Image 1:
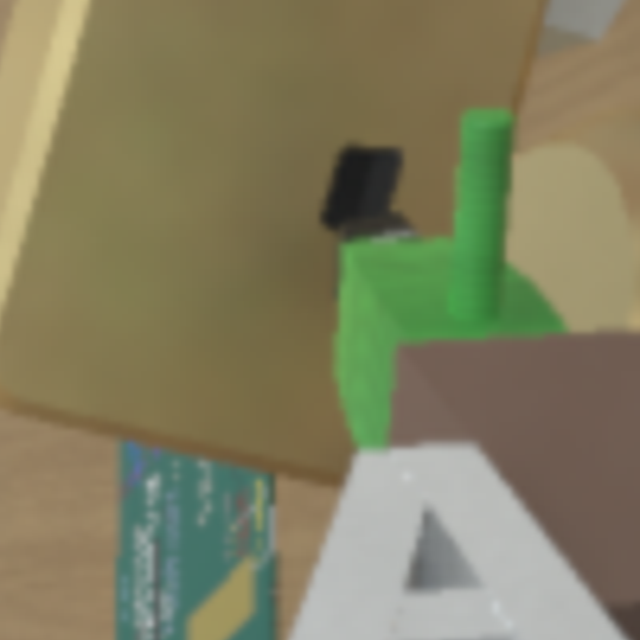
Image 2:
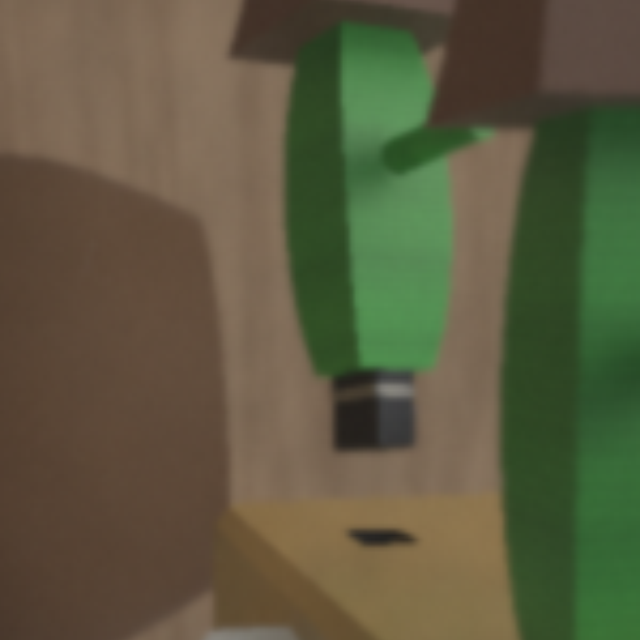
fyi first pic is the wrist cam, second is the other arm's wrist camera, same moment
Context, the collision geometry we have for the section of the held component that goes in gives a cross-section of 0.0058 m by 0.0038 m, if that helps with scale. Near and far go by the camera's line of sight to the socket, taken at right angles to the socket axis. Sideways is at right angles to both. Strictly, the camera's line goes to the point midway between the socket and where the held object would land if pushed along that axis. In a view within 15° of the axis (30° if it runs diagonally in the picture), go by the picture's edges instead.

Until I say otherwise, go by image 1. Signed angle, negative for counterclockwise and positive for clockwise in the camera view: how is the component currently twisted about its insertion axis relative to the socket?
-16°
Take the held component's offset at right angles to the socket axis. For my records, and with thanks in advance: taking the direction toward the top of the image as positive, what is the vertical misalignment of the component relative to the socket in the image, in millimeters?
-3.2 mm
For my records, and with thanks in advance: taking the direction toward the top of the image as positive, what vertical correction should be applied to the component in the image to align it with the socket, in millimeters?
+3.2 mm
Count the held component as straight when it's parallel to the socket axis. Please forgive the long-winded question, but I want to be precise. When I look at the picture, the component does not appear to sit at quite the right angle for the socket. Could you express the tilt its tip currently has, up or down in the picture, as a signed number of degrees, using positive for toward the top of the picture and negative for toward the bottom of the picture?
+10°
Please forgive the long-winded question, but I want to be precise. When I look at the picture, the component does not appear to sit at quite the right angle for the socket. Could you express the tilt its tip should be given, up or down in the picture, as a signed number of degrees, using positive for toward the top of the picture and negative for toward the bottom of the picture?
-10°
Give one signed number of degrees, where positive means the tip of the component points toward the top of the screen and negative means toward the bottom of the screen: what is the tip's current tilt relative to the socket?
10
